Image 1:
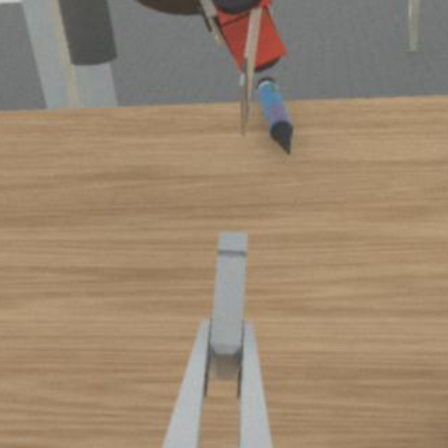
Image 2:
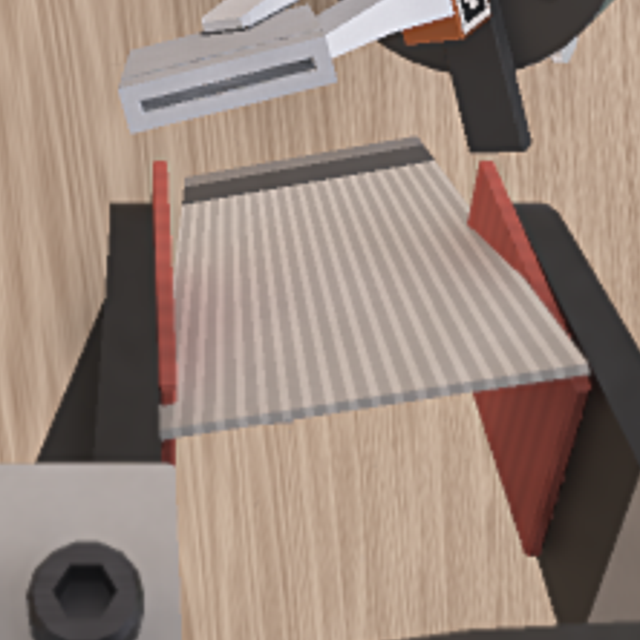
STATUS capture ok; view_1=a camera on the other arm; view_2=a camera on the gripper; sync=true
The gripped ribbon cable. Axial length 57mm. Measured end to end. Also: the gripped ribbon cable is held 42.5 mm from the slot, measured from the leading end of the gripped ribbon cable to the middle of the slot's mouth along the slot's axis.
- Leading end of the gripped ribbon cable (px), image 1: [242, 112]
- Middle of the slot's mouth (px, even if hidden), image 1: [232, 256]
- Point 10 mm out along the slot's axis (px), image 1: [234, 222]
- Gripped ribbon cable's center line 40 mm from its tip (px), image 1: [256, 13]
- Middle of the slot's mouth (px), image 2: [226, 85]
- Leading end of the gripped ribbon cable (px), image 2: [301, 161]
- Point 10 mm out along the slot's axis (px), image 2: [228, 102]
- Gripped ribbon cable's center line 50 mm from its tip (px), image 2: [354, 355]
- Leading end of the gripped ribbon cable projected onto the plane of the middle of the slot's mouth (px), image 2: [276, 73]
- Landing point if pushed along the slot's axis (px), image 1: [232, 245]
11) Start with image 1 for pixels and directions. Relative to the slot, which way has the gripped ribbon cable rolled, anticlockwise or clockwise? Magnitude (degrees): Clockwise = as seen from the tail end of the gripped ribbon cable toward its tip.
Clockwise, 3.8°
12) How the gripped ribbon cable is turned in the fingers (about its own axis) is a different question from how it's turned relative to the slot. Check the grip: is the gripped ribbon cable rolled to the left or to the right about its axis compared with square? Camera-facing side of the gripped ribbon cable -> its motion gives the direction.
Right
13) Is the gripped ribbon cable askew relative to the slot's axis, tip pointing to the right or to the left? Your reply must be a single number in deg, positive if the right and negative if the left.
-3.3
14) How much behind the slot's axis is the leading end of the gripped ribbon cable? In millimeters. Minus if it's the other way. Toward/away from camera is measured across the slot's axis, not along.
-7
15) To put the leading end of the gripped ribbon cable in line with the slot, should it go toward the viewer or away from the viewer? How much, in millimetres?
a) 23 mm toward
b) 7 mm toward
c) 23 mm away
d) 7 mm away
d
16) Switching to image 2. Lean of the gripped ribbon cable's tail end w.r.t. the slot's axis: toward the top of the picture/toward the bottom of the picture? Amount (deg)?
Up, 3.2°
